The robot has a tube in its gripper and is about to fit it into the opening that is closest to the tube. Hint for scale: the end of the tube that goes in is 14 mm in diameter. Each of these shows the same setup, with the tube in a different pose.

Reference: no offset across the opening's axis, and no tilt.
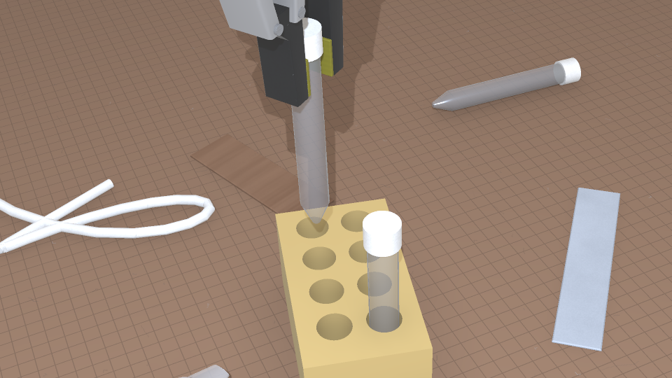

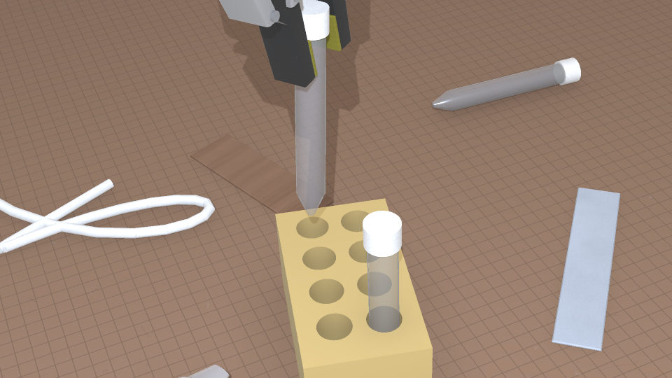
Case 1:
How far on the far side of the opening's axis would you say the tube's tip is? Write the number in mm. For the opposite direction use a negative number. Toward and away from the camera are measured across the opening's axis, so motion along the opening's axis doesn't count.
4
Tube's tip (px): (311, 213)
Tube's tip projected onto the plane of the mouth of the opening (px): (314, 252)

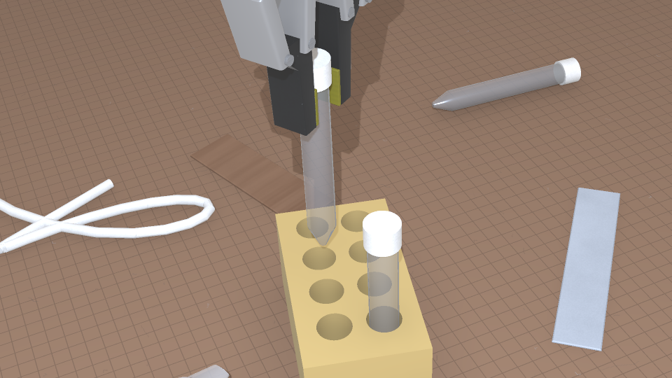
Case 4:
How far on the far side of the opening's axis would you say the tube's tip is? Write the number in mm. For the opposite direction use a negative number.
-2
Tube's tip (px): (323, 243)
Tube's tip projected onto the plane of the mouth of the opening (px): (324, 260)

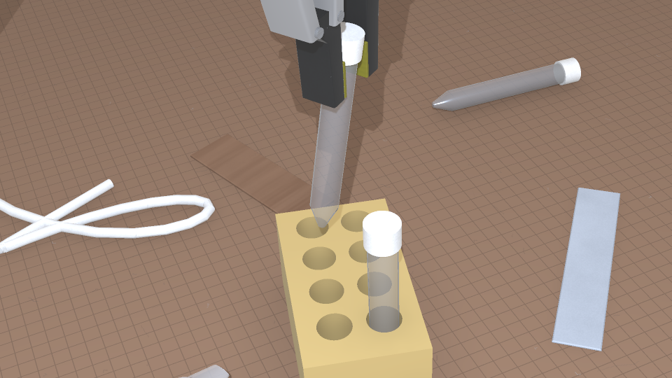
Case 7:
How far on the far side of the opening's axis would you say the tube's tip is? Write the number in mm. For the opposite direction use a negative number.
3
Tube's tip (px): (321, 225)
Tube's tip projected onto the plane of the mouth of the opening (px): (323, 253)

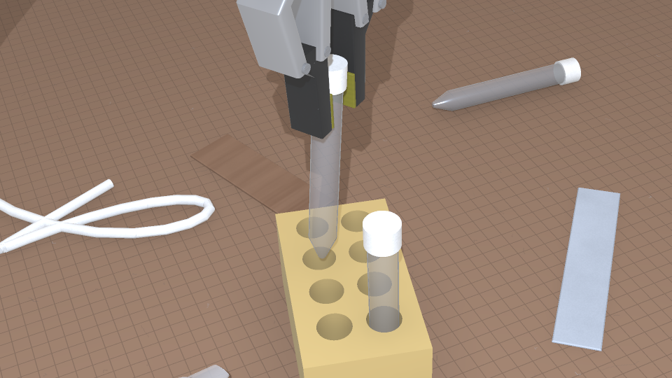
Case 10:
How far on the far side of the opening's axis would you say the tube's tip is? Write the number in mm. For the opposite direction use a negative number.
-1
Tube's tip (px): (322, 256)
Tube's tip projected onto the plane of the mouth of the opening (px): (322, 259)
